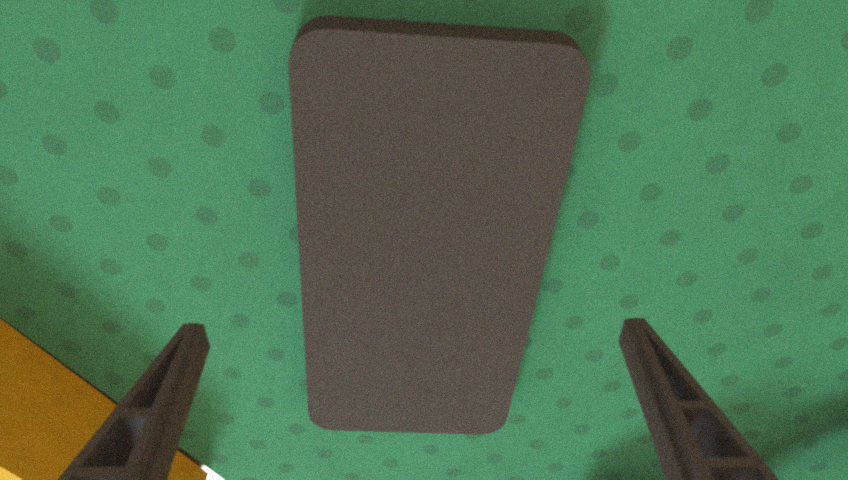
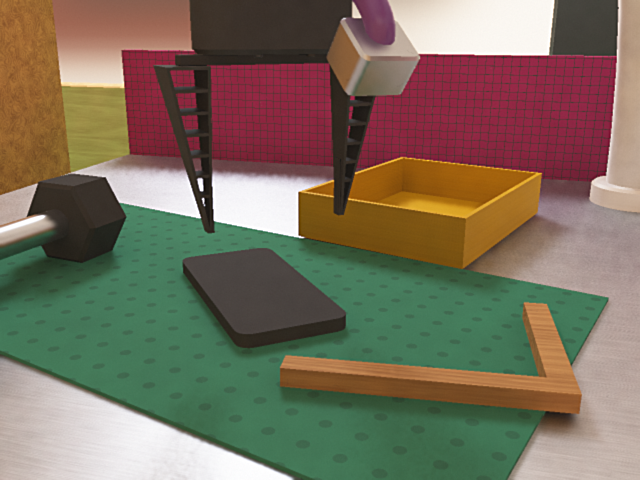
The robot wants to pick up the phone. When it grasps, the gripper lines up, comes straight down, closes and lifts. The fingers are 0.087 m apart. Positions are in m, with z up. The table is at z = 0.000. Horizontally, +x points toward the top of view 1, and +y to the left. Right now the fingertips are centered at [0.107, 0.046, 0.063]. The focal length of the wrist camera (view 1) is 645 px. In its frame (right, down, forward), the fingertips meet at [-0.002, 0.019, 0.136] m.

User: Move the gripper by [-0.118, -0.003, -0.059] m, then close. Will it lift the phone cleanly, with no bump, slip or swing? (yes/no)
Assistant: no

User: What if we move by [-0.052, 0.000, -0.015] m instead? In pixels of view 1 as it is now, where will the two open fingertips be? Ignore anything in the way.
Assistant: [259, 425] and [571, 420]

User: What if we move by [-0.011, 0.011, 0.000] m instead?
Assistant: [165, 369] and [561, 363]
